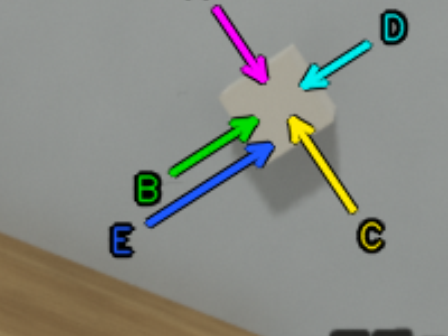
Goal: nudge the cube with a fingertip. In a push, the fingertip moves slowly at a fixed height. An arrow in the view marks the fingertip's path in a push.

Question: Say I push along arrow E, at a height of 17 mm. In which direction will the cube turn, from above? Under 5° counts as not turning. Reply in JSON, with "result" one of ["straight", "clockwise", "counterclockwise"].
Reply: {"result": "counterclockwise"}
